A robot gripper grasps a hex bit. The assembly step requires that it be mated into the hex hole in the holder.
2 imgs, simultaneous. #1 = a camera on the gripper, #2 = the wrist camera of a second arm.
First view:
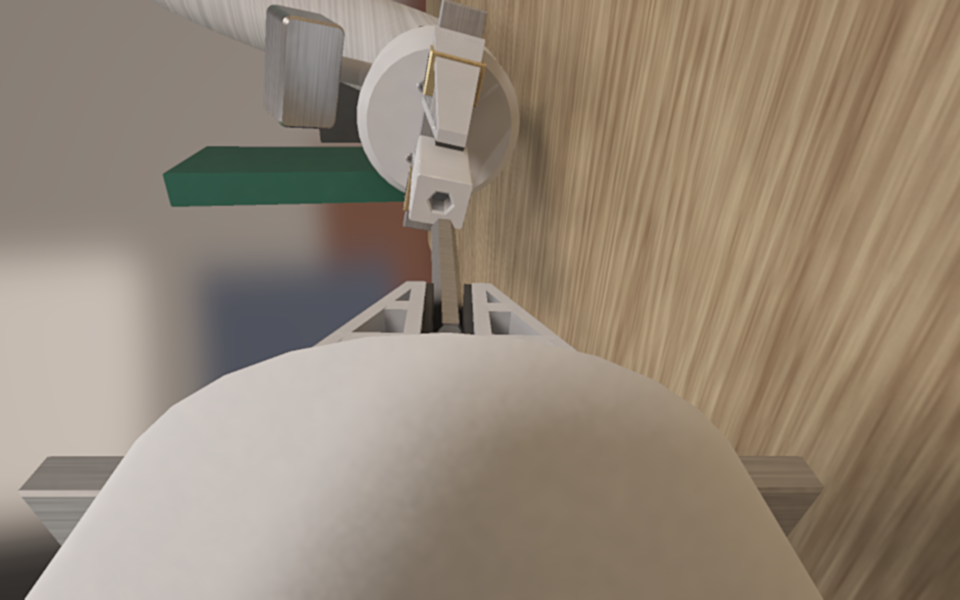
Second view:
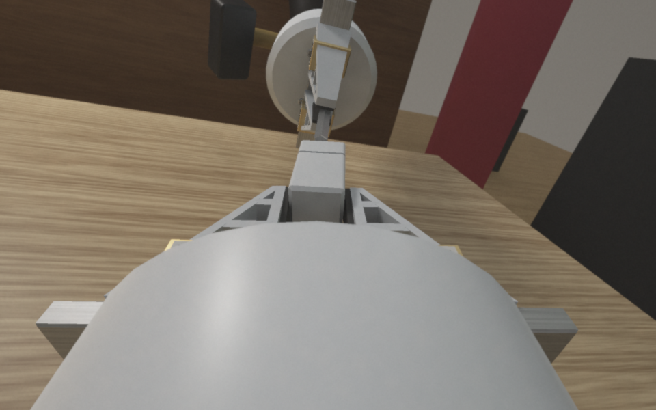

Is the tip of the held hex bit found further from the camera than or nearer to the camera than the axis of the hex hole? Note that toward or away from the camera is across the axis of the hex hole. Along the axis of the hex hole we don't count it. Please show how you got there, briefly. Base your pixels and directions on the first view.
The first view: tip at (443, 227), hex hole at (440, 203)
The second view: tip at (320, 142), hex hole at (322, 162)
Let g be the gap along the axis, d the offset away from the first view's camera, and s the offset to the right in the first view
s ≈ 0.5 mm
In the first view it looks 7.3 mm out along the axis: 0.46 g + 0.89 d = 7.3
In the second view it looks 9.2 mm out along the axis: 0.47 g - 0.13 d - 0.87 s = 9.2
Solving: g = 19.9 mm, d = -2.1 mm
Answer: Nearer

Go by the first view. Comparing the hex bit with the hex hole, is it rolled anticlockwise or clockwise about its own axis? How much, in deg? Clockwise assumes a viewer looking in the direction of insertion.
Anticlockwise, 6°
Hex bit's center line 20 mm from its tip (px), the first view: (445, 264)
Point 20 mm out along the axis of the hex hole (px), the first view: (441, 233)
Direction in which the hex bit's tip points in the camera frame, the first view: [-0.09, -0.63, 0.78]
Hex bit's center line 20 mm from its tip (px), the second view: (322, 126)
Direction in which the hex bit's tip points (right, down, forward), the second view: [-0.04, 0.56, -0.82]
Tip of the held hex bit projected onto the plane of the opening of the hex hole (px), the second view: (317, 161)
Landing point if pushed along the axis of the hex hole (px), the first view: (441, 197)

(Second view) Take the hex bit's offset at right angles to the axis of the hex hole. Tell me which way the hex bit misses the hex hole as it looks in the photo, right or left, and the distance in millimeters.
Left, 2.2 millimeters
